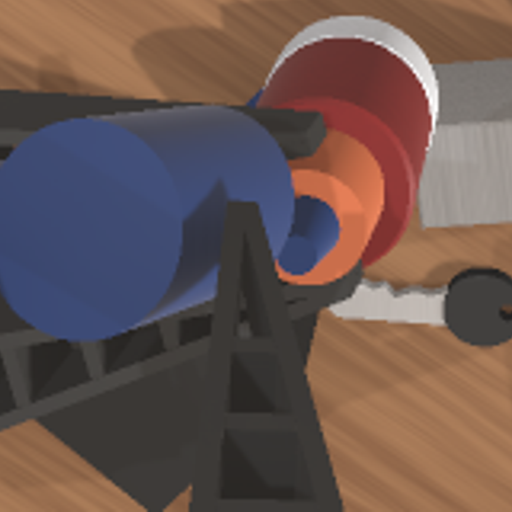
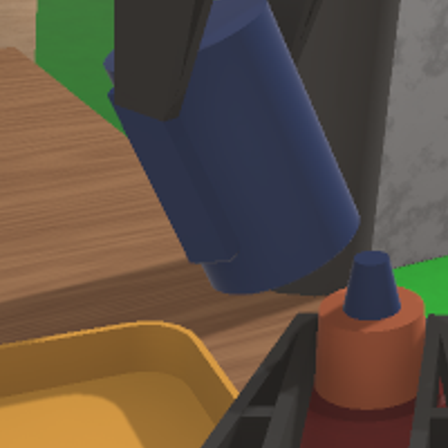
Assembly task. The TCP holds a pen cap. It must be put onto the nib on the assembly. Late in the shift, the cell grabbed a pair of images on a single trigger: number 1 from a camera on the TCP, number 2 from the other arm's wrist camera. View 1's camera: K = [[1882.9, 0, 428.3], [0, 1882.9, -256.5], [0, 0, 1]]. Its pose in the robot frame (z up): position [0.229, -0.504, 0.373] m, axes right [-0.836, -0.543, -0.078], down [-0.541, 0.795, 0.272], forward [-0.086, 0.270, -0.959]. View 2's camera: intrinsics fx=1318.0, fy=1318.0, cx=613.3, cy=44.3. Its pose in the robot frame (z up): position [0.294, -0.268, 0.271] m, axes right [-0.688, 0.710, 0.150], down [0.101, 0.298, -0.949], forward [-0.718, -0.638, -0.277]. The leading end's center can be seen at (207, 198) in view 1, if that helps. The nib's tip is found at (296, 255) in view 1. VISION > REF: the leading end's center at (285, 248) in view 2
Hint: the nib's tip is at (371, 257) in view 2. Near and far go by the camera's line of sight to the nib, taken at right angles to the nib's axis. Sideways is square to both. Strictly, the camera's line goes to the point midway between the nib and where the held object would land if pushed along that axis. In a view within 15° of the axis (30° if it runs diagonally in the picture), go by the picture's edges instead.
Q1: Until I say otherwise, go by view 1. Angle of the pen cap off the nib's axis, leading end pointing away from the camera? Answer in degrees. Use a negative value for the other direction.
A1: 13

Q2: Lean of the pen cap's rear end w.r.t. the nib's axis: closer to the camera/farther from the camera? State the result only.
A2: Closer

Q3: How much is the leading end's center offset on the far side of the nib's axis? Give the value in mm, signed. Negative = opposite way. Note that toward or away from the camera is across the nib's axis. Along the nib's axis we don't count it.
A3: -4

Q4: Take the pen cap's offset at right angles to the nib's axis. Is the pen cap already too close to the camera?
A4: Yes

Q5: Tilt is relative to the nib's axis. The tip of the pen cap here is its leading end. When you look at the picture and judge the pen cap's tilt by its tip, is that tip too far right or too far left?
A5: The tip is too far right.

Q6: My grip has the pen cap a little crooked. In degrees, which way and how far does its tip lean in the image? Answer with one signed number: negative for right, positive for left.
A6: -16°
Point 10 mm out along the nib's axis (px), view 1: (281, 297)
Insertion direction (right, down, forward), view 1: [0.09, -0.17, 0.98]
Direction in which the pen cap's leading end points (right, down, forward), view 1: [0.26, 0.14, 0.96]
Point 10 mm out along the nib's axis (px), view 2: (371, 188)
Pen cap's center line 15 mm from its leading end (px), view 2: (239, 147)
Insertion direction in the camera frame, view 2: [-0.05, 0.96, 0.27]
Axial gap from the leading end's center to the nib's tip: 4 mm
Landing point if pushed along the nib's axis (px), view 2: (286, 278)
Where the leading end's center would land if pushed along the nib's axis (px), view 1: (215, 183)
